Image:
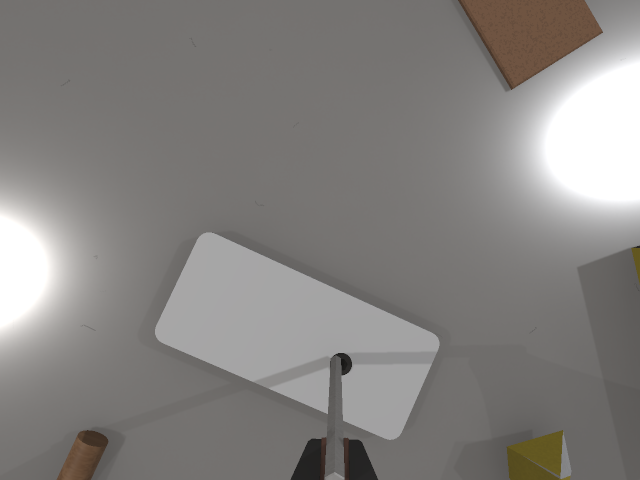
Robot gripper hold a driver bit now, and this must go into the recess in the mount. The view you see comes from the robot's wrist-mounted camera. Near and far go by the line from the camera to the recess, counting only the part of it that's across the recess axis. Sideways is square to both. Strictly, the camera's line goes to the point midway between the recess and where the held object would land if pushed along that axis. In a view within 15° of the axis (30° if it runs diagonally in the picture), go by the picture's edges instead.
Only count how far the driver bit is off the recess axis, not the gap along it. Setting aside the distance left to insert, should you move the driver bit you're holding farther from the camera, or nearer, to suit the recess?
Farther

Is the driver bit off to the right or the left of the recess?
It's off to the left.

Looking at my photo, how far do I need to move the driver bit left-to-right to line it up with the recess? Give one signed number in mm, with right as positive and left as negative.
+0.9 mm

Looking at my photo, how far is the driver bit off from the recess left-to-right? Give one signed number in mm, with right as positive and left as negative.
-0.9 mm

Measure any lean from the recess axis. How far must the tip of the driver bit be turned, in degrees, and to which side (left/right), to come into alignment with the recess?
7 degrees, left

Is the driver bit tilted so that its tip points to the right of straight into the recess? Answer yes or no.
yes

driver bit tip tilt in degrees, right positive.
7
